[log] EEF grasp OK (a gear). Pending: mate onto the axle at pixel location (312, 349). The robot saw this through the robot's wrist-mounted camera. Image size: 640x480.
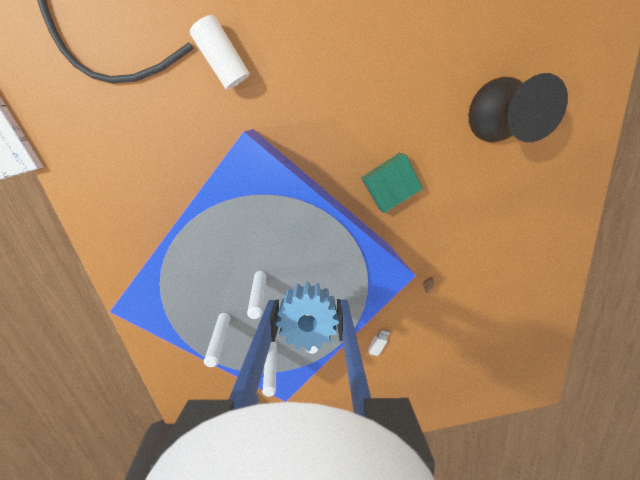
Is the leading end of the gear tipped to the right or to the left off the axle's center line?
right
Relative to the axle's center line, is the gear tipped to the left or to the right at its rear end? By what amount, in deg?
left, 5.0 deg
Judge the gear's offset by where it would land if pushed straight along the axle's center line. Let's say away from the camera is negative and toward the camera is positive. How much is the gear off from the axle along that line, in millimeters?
+41.2 mm
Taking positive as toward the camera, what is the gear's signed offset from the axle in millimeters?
+41.2 mm
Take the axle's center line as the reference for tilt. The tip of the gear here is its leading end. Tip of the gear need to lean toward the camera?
Yes
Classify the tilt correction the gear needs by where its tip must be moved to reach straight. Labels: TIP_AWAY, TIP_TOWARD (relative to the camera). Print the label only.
TIP_TOWARD
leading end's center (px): (308, 307)
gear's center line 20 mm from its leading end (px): (307, 322)
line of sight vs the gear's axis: 24.7 deg
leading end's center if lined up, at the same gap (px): (313, 355)
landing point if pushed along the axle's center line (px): (307, 302)
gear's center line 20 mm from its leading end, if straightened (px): (311, 327)
